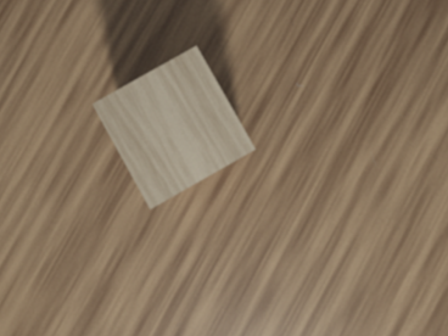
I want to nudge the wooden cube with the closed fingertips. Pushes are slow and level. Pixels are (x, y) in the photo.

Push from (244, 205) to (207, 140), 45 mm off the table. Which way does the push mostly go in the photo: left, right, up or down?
up

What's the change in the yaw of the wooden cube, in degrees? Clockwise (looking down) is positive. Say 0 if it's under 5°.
-20
